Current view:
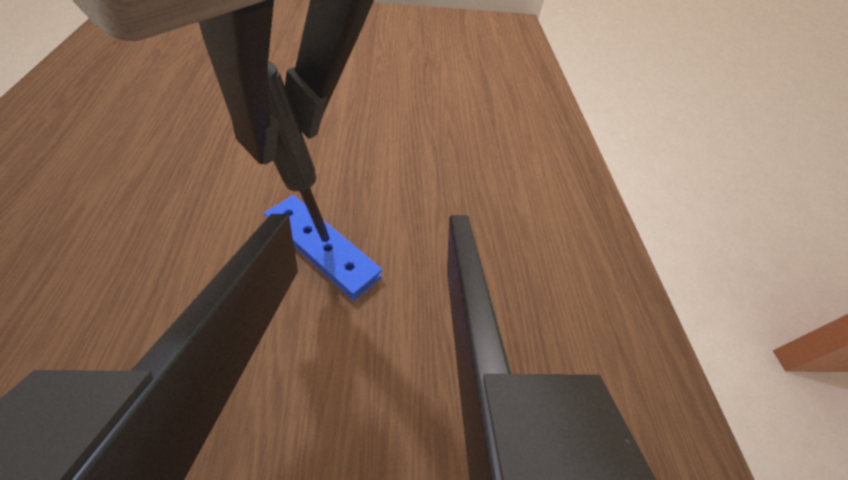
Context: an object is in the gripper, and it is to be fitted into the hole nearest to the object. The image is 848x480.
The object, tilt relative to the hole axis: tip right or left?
right
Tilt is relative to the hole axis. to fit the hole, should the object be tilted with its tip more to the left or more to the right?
left
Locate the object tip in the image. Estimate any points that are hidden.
(325, 239)
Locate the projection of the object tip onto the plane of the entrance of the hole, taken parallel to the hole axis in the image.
(327, 246)
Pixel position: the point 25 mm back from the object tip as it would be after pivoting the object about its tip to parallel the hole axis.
(321, 217)
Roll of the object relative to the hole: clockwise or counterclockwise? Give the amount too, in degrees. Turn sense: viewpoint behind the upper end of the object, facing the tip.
Hard to tell from this view: probably between 13° clockwise and 18° counterclockwise. A closer look or another angle would help.
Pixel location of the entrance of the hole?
(327, 247)
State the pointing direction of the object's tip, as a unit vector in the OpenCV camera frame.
[0.05, 0.58, 0.81]
